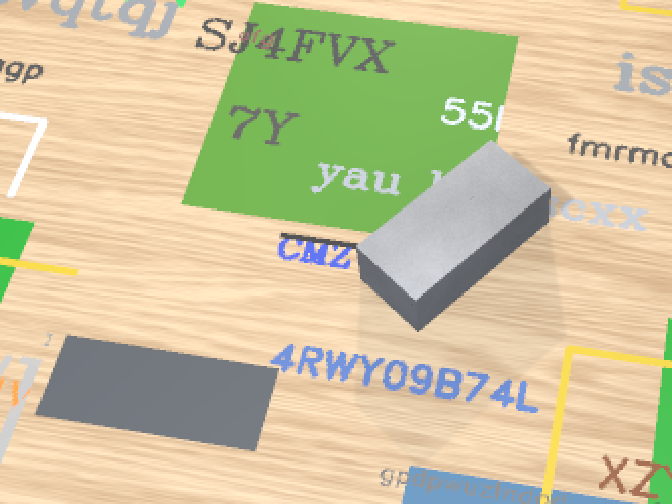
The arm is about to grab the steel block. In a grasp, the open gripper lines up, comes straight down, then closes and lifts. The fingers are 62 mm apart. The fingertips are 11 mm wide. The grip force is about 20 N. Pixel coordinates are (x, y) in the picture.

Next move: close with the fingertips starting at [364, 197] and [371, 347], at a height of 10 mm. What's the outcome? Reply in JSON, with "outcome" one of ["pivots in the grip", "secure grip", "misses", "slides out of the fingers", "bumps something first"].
{"outcome": "slides out of the fingers"}
